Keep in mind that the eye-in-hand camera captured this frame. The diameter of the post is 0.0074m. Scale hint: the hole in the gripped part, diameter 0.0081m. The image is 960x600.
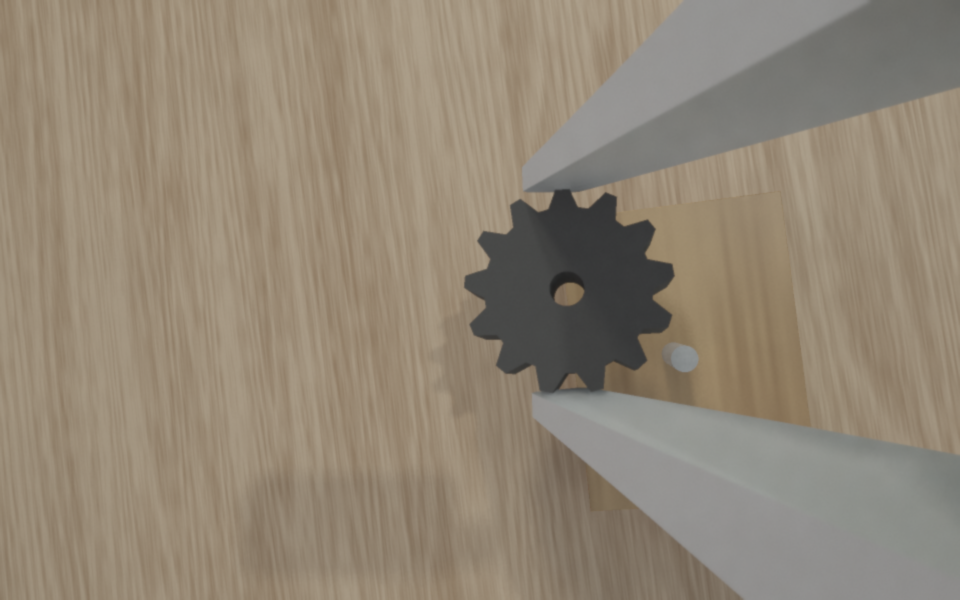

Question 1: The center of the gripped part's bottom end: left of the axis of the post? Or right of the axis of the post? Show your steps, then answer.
Leading end at (570, 298), post at (684, 358)
Gap along the axis ≈ 19.5 mm
Pushed straight on, it lands at (573, 300)
Its miss has a component of 111.2 px left
Scale that way ≈ 3.6 px/mm
Offset = 111.2 / 3.6 = 30.9 mm
=> left

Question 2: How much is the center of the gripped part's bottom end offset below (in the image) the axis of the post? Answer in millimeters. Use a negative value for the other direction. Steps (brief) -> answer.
Leading end at (570, 298), post at (684, 358)
Gap along the axis ≈ 19.5 mm
Pushed straight on, it lands at (573, 300)
Its miss has a component of 58.1 px up in the image
Scale that way ≈ 3.52 px/mm
Offset = 58.1 / 3.52 = 16.5 mm
=> -16.5

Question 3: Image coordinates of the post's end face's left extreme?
(671, 358)

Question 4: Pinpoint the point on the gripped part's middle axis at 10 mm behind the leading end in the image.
(568, 293)

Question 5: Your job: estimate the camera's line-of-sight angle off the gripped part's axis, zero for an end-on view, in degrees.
7

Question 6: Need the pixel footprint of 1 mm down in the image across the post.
3.6

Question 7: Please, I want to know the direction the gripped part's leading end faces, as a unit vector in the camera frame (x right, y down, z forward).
[0.18, 0.12, 0.98]
